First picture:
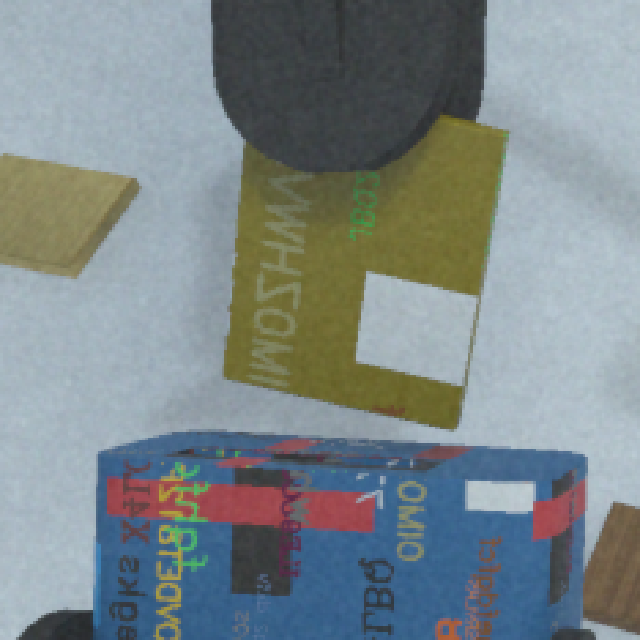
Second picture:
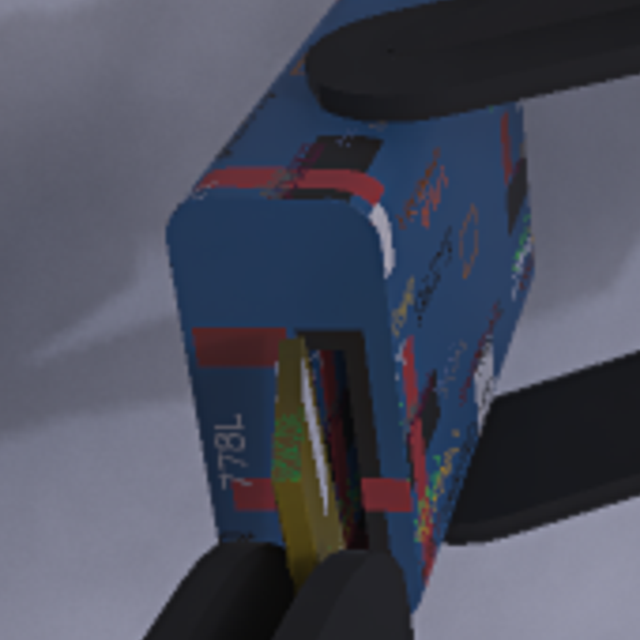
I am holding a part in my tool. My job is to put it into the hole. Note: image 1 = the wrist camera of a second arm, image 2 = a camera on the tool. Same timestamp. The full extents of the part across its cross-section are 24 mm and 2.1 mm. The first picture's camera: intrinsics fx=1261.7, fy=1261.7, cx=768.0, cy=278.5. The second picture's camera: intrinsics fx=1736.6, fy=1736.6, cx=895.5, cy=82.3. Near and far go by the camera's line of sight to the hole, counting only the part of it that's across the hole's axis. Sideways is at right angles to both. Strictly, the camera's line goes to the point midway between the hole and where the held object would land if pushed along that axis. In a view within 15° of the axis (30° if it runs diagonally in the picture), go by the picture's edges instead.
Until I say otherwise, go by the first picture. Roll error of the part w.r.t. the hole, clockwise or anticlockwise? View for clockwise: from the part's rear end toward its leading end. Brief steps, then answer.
Across its leading end, its midline runs from (226, 375) to (457, 428)
Matched to the hole, that would run from (232, 370) to (454, 433)
So it's rolled about 5° anticlockwise
Final answer: Anticlockwise
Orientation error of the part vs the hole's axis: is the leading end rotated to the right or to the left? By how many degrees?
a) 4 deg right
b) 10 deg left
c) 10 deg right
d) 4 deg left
d
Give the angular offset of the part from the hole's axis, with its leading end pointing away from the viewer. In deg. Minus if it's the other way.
+21
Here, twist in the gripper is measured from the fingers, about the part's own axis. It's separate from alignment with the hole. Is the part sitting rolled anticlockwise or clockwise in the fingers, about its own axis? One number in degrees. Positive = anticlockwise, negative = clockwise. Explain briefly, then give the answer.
Across its leading end, its midline runs from (226, 375) to (457, 428)
Square in the fingers, that would run from (236, 367) to (450, 436)
So it's rolled about 9° anticlockwise
Final answer: +9
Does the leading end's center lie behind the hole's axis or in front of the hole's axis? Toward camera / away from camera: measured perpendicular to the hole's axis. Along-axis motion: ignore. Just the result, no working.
In front
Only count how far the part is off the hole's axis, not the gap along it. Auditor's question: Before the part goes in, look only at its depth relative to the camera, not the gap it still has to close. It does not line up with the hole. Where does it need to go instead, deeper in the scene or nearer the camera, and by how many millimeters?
Deeper in the scene, 1.6 mm
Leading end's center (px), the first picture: (342, 401)
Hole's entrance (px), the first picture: (297, 457)
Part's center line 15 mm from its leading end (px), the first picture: (360, 268)
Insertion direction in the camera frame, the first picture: [-0.04, 1.00, 0.03]
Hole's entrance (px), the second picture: (342, 462)
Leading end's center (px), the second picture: (315, 461)
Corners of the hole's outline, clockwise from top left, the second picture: (309, 349), (344, 350), (372, 567), (340, 567)
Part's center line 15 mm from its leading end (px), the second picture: (316, 531)
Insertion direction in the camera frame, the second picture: [-0.01, -0.41, 0.91]
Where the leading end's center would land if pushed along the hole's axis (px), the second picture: (334, 422)
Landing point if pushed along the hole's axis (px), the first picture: (340, 459)
